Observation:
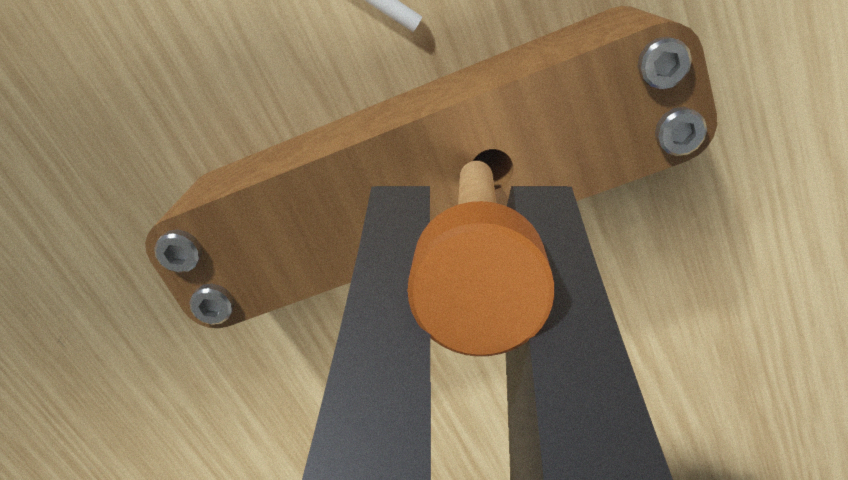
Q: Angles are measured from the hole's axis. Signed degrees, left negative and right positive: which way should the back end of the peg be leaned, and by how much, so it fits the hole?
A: +2°

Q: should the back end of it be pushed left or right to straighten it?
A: right

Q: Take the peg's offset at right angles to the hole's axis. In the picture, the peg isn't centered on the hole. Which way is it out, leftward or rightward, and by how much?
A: Leftward, 2 mm

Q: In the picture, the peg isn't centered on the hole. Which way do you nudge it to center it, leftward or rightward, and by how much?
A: Rightward, 2 mm

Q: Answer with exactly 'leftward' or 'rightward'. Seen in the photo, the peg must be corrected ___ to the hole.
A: rightward

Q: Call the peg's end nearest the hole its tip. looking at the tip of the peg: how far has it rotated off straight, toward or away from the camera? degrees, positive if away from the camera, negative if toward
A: +6°

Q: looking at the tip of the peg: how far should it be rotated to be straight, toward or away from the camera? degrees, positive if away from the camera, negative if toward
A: -6°

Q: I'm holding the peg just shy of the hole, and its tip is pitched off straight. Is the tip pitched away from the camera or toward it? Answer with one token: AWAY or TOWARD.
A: AWAY
